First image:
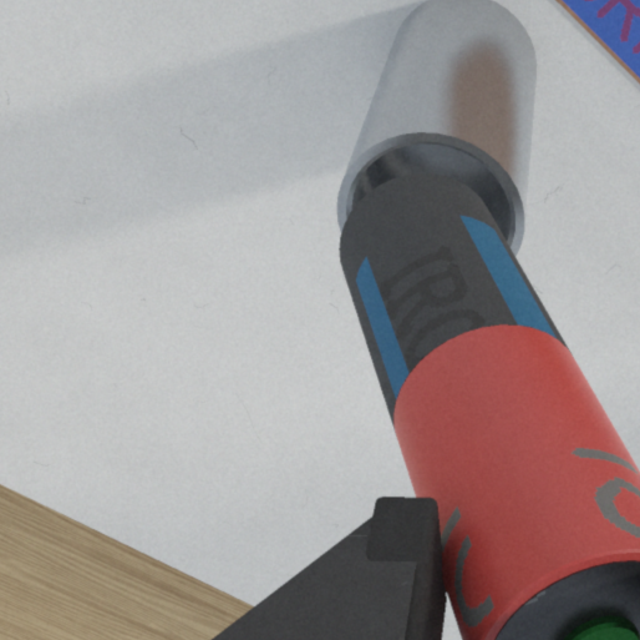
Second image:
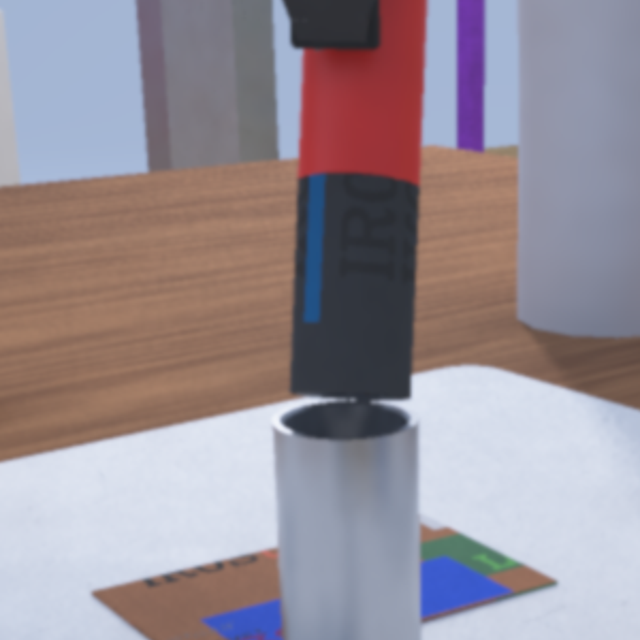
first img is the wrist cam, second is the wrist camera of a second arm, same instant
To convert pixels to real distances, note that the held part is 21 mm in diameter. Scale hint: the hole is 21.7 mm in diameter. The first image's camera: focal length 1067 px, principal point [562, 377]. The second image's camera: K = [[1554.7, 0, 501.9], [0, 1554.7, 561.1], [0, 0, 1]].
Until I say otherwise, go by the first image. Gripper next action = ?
Tilt the held part's rear end 18 deg left and 6 deg away from the camera, pivoting on its tip. Shift the held part 1.0 mm right and 1.7 mm toward the camera. Then guide it straight in.
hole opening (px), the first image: [431, 219]
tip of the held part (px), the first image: [417, 244]
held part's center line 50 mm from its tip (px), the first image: [526, 488]
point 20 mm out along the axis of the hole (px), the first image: [413, 302]
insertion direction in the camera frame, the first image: [0.01, -0.62, 0.79]
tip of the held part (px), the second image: [350, 397]
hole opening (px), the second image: [345, 418]
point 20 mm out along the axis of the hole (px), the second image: [342, 305]
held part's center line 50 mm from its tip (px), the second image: [362, 105]
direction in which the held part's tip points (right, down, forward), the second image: [-0.04, 1.00, 0.05]
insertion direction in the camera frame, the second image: [-0.01, 0.93, 0.37]
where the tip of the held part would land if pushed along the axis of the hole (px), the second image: [351, 421]
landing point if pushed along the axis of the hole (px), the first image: [421, 228]

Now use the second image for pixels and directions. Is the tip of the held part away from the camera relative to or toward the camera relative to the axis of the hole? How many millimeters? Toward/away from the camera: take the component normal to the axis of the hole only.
toward, 1.7 mm
